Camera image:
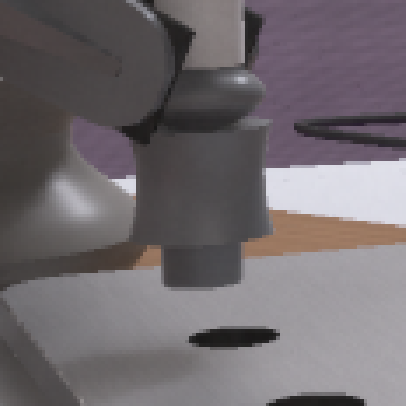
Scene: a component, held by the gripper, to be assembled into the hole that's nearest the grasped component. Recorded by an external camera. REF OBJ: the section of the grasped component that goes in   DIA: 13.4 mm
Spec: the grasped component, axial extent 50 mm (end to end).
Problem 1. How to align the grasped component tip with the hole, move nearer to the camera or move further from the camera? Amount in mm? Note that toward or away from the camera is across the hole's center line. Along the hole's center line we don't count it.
Unclear from this view: somewhere between 0.0 mm and 11.0 mm further. A closer look or another angle would help.
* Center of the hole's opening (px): [234, 336]
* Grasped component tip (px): [203, 282]
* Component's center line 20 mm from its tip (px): [201, 160]
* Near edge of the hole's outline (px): [234, 347]
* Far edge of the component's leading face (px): [203, 275]
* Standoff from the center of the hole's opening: 10.1 mm
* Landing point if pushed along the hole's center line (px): [203, 343]
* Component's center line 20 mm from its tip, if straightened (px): [202, 161]
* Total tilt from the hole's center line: 2°
